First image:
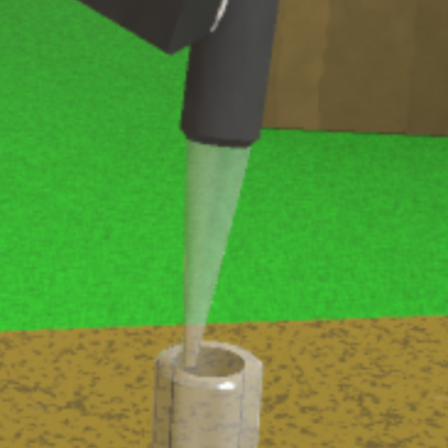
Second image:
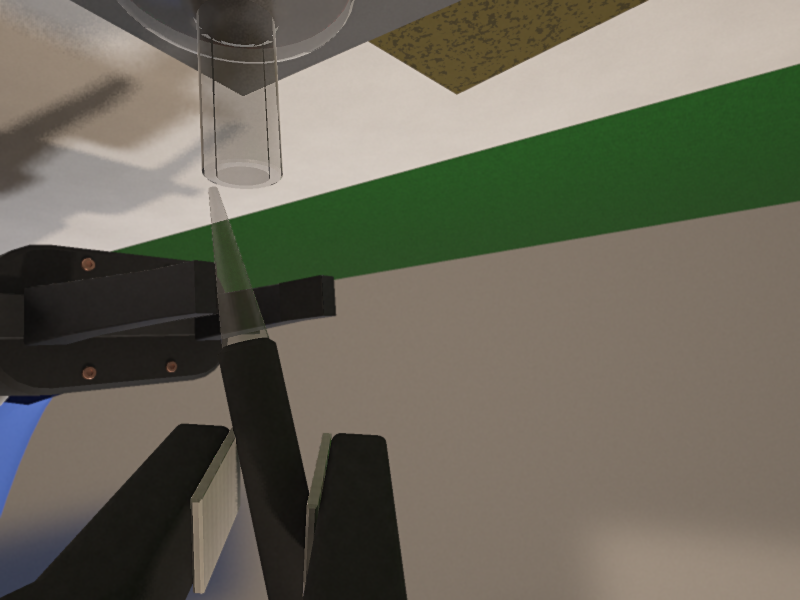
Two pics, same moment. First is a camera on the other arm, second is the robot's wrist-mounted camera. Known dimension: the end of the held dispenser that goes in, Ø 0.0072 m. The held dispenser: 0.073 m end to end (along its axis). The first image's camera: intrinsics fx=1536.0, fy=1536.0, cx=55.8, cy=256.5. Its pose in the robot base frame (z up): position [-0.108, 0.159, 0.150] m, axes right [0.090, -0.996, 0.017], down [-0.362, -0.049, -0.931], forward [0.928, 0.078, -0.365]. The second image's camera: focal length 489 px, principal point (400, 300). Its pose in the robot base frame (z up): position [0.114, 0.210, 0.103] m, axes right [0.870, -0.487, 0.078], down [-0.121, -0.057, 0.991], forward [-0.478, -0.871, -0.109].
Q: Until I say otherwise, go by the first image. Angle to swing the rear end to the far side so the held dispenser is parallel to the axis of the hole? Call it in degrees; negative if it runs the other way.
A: -9
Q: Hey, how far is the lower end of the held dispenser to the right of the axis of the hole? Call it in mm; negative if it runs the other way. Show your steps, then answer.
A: Tip at (188, 365), hole at (209, 361)
Gap along the axis ≈ 1.6 mm
Pushed straight in, it lands at (188, 377)
Its miss has a component of 20.0 px left
Scale that way ≈ 8.65 px/mm
Offset = 20.0 / 8.65 = 2.3 mm
Answer: -2.3
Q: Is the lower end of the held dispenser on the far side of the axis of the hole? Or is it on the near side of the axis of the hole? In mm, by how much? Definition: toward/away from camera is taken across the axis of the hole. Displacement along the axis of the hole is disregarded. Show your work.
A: The first image: tip at (188, 365), hole at (209, 361)
The second image: tip at (212, 188), hole at (243, 176)
Let g be the gap along the axis, d the offset away from the first image's camera, and s the offset to the right in the first image
s ≈ -2.3 mm
In the first image it looks -0.5 mm out along the axis: 0.91 g + 0.42 d = -0.5
In the second image it looks -4.9 mm across the axis (right is positive): 0.71 d + 0.71 s = -4.9
Solving: g = 1.6 mm, d = -4.6 mm
Answer: 4.6 mm to the near side
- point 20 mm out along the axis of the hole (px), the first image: (218, 201)
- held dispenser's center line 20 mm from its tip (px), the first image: (211, 194)
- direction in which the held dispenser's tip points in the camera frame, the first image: [-0.11, 0.97, 0.23]
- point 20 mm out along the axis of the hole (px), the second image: (249, 297)
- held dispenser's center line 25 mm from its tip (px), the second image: (244, 336)
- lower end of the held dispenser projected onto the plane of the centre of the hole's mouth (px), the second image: (212, 179)
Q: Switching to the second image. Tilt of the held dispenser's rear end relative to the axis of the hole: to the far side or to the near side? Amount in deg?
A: 3° to the near side
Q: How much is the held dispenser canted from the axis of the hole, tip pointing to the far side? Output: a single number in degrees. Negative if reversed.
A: 3
